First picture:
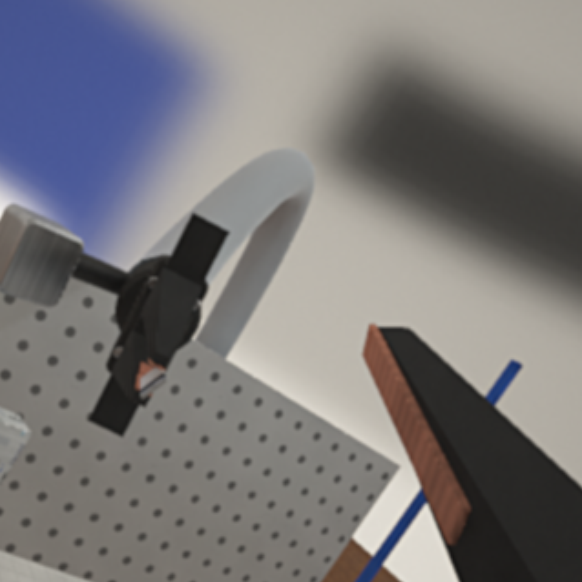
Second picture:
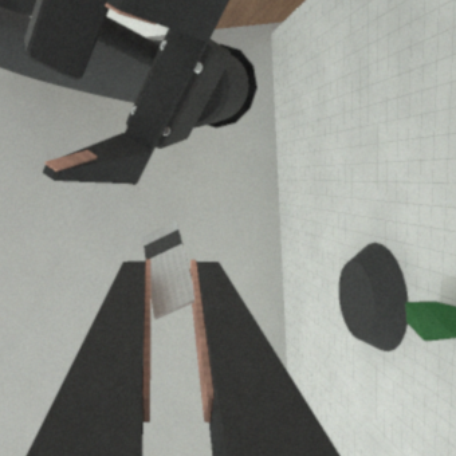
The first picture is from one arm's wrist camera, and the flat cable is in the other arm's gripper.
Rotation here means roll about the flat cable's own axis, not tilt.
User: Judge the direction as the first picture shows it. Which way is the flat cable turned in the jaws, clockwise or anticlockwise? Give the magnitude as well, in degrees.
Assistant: Clockwise, 26 degrees
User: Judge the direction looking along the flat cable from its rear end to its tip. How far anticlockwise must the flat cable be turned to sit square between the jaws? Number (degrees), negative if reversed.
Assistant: -26
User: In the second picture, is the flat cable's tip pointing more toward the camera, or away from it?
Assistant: Away
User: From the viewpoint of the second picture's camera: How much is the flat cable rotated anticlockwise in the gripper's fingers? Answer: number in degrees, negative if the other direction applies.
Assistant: 26
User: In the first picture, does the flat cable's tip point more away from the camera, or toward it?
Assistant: Toward
